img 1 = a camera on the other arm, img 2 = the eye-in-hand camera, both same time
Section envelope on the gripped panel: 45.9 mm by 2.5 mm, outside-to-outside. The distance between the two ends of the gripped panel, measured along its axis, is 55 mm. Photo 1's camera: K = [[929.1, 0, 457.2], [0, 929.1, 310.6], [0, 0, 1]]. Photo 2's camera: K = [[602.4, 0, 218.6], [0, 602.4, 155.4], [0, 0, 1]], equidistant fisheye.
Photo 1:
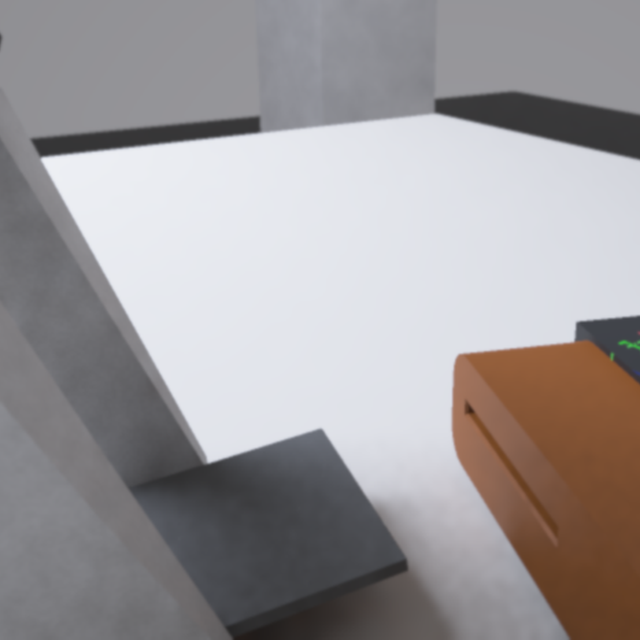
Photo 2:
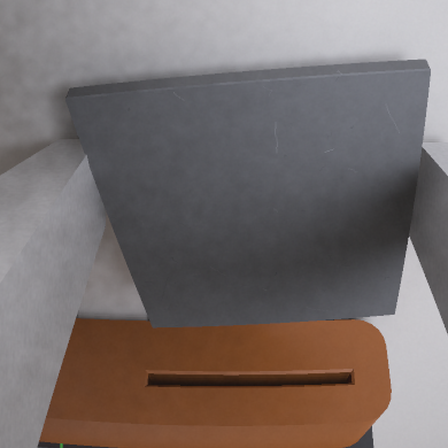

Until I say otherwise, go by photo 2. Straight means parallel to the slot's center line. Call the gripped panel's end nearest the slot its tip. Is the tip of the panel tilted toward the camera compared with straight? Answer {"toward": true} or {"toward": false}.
{"toward": true}
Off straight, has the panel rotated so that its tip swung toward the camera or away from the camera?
Toward the camera
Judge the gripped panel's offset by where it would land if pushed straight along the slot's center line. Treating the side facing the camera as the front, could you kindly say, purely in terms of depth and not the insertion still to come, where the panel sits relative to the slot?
Behind it
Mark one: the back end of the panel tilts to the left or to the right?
left
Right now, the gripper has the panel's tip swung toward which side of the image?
Right
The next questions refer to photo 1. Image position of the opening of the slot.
(505, 464)
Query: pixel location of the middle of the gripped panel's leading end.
(360, 491)
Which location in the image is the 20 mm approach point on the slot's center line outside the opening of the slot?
(400, 479)
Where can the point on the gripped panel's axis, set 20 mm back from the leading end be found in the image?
(252, 528)
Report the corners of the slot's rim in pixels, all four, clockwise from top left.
(465, 401), (556, 528), (555, 542), (465, 413)
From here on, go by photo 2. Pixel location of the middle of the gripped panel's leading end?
(272, 318)
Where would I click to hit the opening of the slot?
(250, 379)
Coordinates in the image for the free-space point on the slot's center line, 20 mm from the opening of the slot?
(253, 348)
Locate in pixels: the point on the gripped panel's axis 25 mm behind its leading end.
(263, 234)
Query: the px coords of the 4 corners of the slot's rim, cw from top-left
(147, 372), (351, 371), (352, 382), (147, 383)
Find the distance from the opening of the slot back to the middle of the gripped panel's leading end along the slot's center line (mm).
26
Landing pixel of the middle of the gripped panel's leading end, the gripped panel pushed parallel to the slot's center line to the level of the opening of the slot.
(265, 364)
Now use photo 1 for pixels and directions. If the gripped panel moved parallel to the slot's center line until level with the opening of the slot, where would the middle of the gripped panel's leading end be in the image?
(498, 471)
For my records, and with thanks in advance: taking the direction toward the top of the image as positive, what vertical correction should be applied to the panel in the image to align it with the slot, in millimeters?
+1 mm
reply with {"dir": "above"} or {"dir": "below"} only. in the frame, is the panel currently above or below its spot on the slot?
{"dir": "below"}
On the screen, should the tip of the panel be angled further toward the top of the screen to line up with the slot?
No
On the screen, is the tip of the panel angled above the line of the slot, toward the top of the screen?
Yes
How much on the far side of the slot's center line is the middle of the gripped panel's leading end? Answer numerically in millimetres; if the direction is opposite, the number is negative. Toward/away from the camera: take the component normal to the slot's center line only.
+5
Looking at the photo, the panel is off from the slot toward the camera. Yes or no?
No
